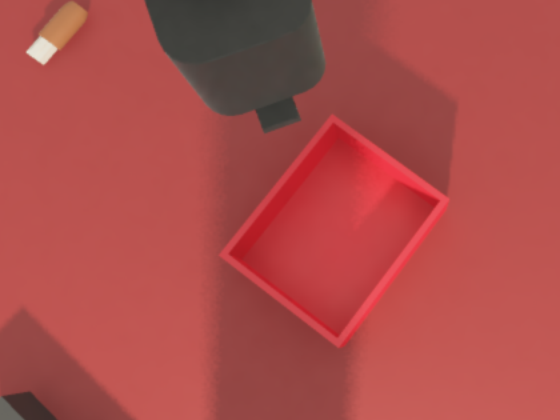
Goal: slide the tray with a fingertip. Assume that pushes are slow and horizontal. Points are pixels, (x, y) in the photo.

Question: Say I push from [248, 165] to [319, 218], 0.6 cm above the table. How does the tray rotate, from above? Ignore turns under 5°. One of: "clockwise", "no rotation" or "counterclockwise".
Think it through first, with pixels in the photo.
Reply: In the photo, it goes mostly right.
The center of mass is at [339, 232].
The push's line passes through the center of mass.
Pushing right, through the center of mass, slides it with almost no turn.
Answer: no rotation
